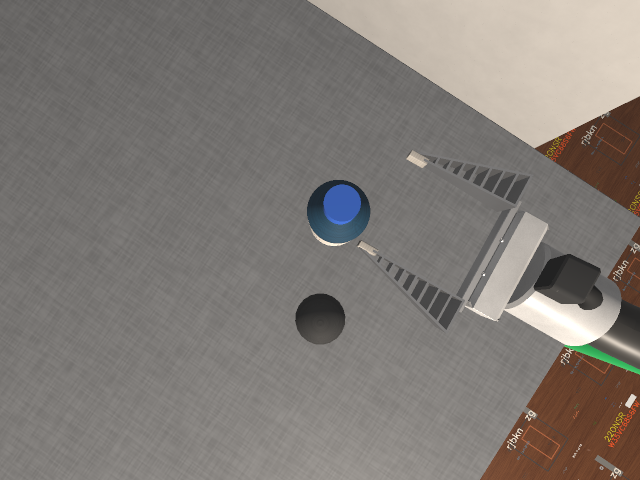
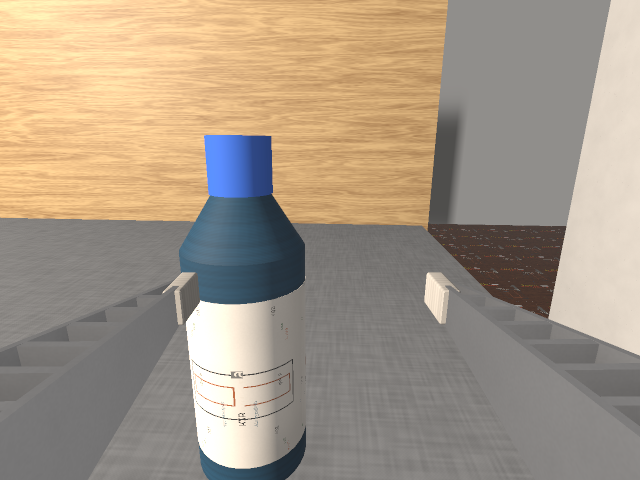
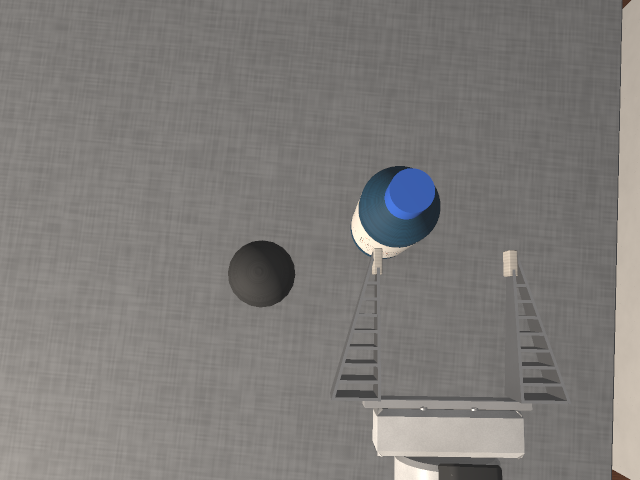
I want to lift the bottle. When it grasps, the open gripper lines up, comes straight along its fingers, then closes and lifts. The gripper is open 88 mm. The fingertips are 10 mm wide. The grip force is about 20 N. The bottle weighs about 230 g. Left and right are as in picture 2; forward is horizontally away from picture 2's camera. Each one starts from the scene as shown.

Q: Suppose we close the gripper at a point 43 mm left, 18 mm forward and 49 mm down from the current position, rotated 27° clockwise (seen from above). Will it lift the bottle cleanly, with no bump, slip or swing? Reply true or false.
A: false

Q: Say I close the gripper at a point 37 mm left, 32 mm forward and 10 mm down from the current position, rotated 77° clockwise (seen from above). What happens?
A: It's held firmly, and lifts cleanly.

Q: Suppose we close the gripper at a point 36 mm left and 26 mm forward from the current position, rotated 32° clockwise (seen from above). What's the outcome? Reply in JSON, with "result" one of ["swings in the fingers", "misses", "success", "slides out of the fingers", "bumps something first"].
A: {"result": "success"}

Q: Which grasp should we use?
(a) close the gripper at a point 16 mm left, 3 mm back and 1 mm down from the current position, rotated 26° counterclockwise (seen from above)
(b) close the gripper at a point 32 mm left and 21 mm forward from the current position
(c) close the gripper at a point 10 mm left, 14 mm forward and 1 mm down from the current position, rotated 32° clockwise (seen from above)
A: (b)

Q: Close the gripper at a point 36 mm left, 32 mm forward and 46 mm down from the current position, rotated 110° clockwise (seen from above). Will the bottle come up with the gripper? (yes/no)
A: yes

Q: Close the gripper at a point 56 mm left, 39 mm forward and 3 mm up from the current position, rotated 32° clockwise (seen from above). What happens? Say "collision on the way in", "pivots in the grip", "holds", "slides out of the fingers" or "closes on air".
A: collision on the way in

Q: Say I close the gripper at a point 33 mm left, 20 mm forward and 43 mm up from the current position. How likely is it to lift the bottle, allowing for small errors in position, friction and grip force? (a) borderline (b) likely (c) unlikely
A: c

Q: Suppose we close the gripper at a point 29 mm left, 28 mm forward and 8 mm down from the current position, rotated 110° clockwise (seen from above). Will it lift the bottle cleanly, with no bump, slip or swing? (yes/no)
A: yes

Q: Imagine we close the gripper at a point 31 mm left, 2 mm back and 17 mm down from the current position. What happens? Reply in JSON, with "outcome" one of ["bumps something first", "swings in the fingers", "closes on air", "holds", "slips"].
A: {"outcome": "closes on air"}

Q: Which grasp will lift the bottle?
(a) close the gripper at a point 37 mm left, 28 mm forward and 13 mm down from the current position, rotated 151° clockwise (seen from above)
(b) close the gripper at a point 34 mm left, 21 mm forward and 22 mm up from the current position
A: (a)
